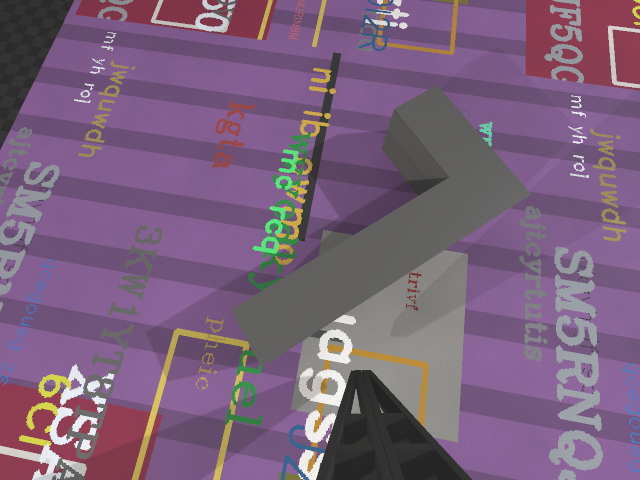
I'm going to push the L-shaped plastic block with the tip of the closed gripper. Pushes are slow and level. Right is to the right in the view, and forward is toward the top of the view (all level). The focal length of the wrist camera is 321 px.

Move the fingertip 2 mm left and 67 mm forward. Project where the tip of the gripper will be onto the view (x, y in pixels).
(350, 207)

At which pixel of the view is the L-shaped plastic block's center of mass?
(393, 230)

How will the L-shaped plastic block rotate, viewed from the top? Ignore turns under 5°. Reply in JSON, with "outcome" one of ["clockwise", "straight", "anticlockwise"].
{"outcome": "clockwise"}

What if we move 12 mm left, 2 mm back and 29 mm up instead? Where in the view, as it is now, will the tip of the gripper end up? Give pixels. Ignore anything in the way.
(328, 397)

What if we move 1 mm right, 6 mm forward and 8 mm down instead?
(361, 358)

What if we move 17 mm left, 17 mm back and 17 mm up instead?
(312, 443)

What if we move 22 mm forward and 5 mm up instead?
(360, 314)
